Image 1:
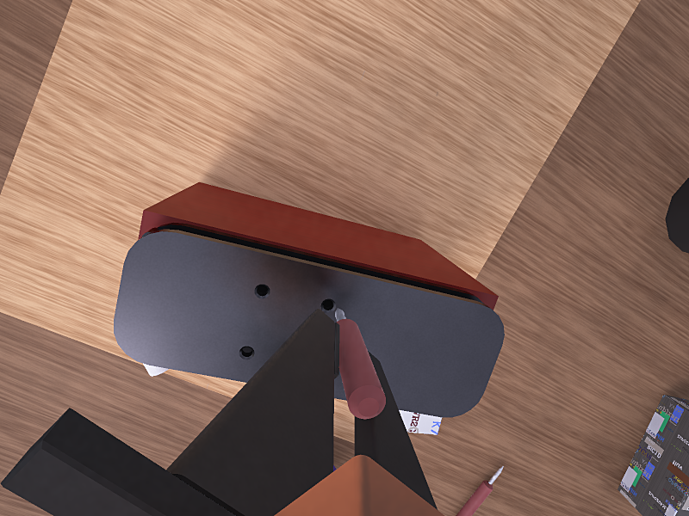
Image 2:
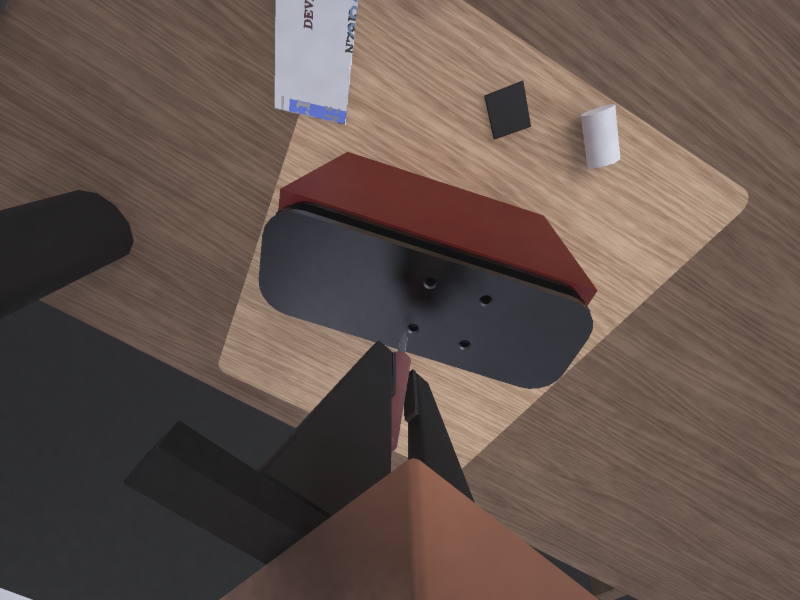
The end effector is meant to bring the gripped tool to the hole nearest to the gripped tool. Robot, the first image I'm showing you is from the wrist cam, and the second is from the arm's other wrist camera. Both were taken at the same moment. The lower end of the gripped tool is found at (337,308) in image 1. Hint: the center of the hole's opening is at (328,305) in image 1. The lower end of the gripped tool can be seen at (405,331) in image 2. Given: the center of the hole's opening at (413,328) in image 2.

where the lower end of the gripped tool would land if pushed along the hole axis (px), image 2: (406,328)
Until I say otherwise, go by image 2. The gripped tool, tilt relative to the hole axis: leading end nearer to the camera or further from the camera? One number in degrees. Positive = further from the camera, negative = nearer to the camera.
0
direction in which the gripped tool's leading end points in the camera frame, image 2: [0.13, -0.49, 0.86]
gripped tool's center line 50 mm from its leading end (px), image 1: (360,382)
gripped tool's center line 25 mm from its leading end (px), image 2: (397,369)
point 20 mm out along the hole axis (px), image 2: (407,357)
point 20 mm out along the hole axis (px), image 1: (334,328)
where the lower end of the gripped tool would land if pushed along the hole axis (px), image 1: (336,305)
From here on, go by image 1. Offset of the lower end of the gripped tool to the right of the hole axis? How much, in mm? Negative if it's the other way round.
+2.9
